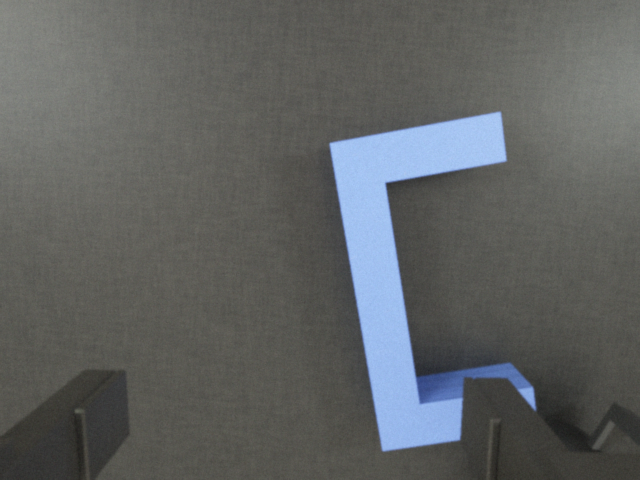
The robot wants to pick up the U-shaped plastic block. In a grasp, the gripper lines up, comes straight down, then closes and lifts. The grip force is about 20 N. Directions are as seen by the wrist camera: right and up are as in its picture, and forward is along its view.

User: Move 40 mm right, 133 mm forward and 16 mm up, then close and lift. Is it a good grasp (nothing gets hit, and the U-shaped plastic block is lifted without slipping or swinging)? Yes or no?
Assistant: Yes

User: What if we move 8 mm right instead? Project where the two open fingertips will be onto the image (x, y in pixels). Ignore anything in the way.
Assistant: (157, 401) and (489, 408)

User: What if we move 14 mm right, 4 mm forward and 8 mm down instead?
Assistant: (186, 424) and (508, 432)

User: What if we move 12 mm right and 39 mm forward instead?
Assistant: (208, 363) and (462, 368)

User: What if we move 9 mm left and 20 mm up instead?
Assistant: (94, 329) and (426, 335)

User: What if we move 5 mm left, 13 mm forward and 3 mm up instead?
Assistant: (130, 375) and (431, 381)

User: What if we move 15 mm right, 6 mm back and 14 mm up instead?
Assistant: (177, 354) and (528, 361)

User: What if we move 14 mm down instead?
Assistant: (128, 455) and (461, 463)
